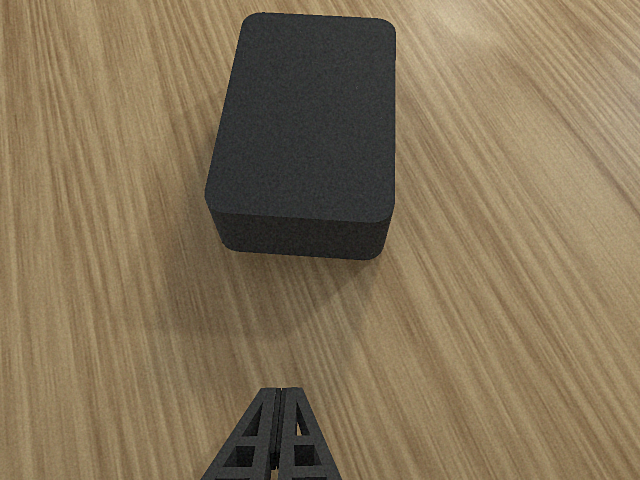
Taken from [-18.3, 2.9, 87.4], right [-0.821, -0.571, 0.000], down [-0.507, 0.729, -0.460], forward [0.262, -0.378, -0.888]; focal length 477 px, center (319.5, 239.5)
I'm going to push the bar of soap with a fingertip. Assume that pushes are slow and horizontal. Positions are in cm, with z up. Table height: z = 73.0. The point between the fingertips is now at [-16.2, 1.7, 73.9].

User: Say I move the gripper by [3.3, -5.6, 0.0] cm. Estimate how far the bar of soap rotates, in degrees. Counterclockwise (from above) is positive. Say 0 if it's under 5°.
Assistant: 0
